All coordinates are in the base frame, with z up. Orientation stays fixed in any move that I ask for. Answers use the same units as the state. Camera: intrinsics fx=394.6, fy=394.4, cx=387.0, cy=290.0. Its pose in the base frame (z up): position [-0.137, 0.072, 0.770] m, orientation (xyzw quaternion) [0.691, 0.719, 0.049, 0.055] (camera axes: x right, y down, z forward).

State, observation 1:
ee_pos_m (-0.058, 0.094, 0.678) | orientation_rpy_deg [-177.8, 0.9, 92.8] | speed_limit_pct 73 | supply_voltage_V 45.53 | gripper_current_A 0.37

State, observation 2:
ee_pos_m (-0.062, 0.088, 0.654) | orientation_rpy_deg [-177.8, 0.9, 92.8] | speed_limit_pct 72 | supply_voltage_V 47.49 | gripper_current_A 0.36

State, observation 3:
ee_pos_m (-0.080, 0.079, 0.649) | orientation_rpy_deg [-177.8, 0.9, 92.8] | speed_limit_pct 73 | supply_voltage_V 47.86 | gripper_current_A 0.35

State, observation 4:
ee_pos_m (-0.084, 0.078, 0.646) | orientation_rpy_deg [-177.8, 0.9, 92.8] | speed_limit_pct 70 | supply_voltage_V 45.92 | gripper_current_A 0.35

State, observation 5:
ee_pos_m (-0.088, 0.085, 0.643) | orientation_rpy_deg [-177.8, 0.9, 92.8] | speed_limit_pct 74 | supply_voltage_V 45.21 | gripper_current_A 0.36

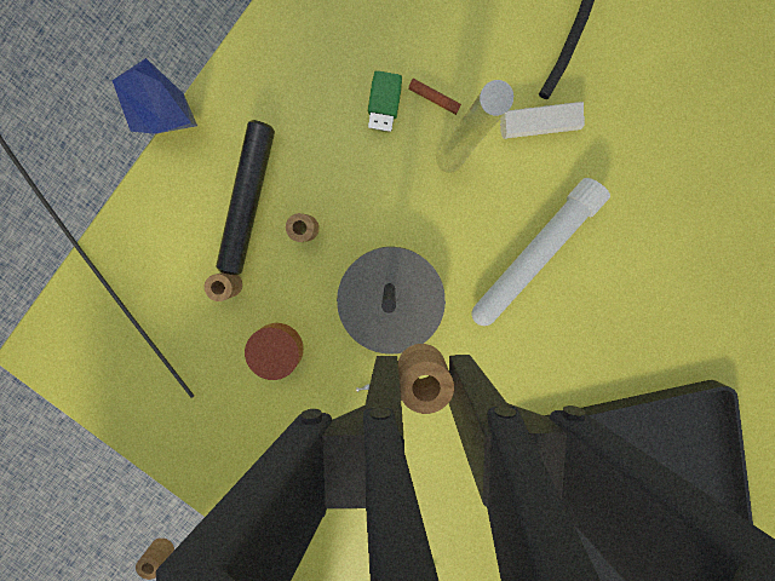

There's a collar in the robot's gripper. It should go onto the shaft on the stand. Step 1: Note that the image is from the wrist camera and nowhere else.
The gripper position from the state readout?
(-0.088, 0.085, 0.643)
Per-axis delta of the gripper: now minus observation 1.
(-0.030, -0.009, -0.035)
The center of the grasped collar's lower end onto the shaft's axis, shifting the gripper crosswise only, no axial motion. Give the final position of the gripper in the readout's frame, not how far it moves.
(-0.100, 0.072, 0.643)
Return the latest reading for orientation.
[-177.8, 0.9, 92.8]
